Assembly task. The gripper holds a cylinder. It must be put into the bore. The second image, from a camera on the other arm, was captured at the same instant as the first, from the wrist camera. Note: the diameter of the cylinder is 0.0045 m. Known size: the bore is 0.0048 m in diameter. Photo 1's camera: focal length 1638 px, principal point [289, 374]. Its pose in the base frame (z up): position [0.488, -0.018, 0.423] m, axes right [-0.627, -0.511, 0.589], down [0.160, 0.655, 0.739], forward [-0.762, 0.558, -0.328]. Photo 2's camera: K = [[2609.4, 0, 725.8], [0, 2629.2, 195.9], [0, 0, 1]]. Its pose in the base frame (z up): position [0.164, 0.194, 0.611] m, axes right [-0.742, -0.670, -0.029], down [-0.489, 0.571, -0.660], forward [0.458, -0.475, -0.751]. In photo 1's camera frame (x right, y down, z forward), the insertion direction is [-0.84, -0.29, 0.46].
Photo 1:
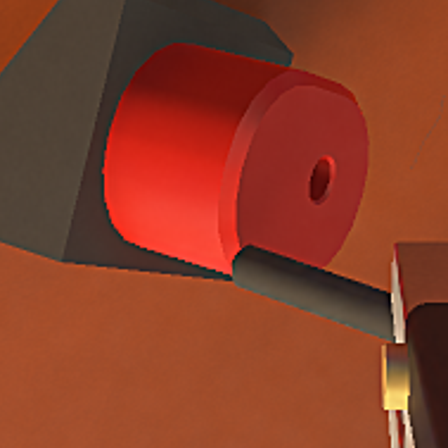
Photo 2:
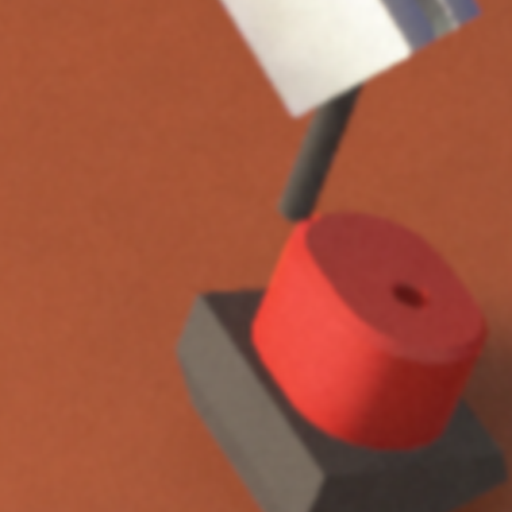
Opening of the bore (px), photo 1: [322, 180]
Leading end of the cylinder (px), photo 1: [238, 263]
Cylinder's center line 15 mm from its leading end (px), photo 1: [363, 307]
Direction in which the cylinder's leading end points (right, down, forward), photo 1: [-0.84, -0.32, 0.44]
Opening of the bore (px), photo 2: [410, 294]
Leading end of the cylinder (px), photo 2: [293, 215]
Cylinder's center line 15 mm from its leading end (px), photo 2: [329, 123]
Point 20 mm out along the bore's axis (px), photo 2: [466, 171]
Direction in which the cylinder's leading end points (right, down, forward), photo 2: [-0.39, 0.78, 0.50]
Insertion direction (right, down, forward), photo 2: [-0.40, 0.79, 0.47]
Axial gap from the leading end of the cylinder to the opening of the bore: 1.3 mm
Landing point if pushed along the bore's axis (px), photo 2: [289, 223]
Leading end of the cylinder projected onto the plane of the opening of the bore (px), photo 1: [228, 260]
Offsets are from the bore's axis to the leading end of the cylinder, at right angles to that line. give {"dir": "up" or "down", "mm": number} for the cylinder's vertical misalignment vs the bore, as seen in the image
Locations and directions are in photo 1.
{"dir": "down", "mm": 11.0}
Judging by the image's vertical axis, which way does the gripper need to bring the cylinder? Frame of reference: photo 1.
Up
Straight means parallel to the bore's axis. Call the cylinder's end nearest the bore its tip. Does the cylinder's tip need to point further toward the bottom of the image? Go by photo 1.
Yes
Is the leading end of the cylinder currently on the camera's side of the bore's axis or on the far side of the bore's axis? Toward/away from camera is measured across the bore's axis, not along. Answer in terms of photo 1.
Camera's side
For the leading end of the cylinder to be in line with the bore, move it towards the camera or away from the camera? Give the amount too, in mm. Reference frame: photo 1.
Away, 14.8 mm
